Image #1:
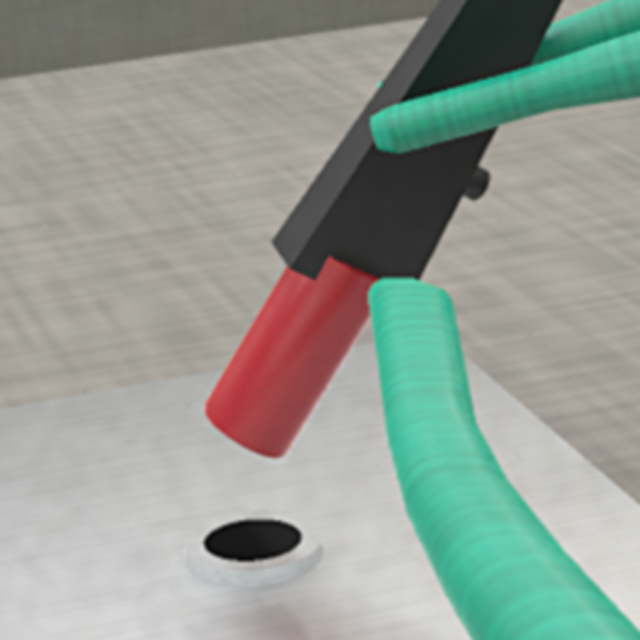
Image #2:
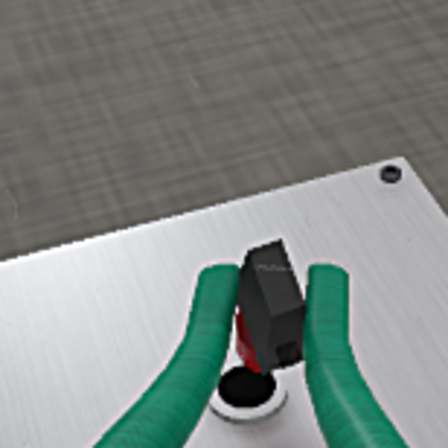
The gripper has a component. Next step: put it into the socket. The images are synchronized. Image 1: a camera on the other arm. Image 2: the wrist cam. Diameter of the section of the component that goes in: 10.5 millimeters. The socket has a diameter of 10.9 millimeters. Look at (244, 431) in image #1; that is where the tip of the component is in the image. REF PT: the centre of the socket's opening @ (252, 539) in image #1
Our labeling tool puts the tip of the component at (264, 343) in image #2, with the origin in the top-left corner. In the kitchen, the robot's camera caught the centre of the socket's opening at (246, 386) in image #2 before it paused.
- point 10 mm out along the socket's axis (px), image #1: (245, 454)
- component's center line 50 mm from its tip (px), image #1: (483, 34)
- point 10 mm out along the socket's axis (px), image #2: (243, 349)
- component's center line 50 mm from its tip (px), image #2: (274, 288)
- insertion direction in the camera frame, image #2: [0.00, 0.73, 0.68]
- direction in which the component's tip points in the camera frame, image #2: [-0.10, 0.23, 0.97]
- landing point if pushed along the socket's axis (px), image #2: (268, 384)
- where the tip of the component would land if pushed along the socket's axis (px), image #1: (251, 524)
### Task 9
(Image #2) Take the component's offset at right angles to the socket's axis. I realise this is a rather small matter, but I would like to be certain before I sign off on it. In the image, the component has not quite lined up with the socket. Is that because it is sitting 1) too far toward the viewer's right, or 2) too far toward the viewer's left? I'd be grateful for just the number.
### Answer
1
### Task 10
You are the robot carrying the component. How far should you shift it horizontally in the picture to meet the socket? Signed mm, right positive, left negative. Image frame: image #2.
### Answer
-3.9 mm
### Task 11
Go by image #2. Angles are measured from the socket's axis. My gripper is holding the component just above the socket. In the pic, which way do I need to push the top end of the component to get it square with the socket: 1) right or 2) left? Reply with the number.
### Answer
2
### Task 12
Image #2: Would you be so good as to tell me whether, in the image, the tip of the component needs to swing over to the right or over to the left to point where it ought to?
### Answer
It needs to swing 2° over to the right.
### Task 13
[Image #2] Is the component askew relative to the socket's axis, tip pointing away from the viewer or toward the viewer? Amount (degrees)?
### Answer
away, 34 degrees
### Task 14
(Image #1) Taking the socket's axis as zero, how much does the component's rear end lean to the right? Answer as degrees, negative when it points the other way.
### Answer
+34
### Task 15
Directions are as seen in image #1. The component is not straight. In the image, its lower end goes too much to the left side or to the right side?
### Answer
left
